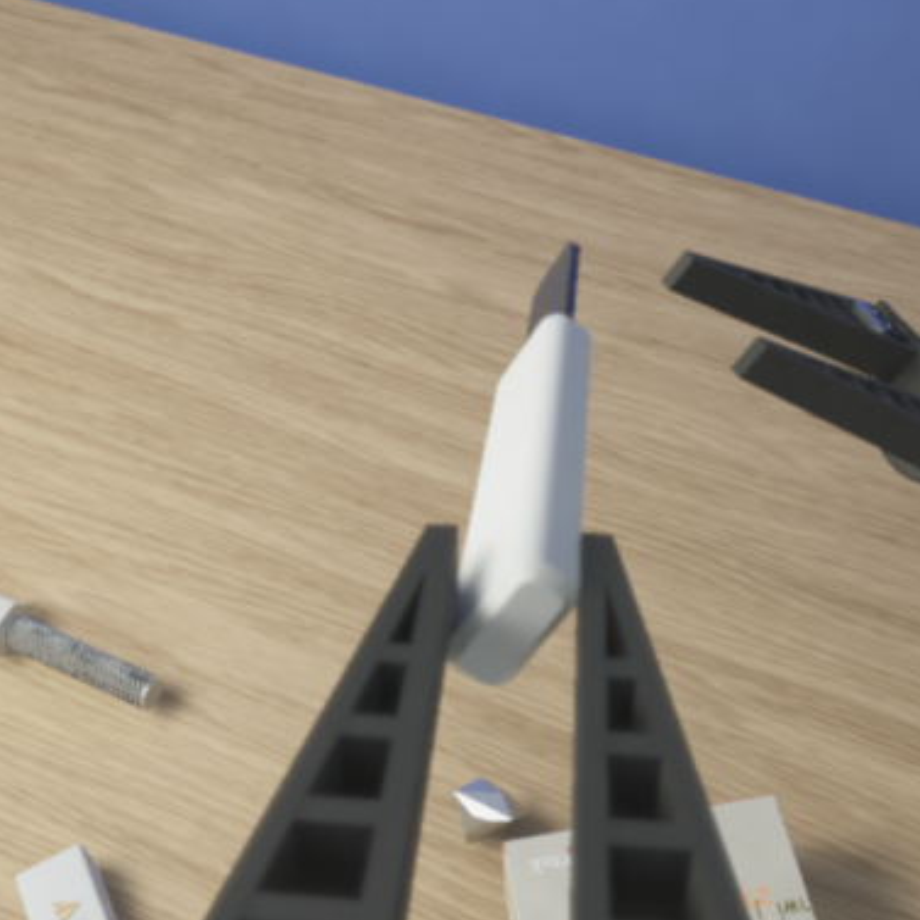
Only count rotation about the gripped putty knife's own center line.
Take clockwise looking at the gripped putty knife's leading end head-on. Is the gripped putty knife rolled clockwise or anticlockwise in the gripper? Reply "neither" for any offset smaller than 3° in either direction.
anticlockwise

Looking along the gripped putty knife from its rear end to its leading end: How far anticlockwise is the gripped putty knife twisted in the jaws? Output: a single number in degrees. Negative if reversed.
-31

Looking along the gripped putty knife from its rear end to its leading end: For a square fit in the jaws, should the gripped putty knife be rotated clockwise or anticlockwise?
anticlockwise
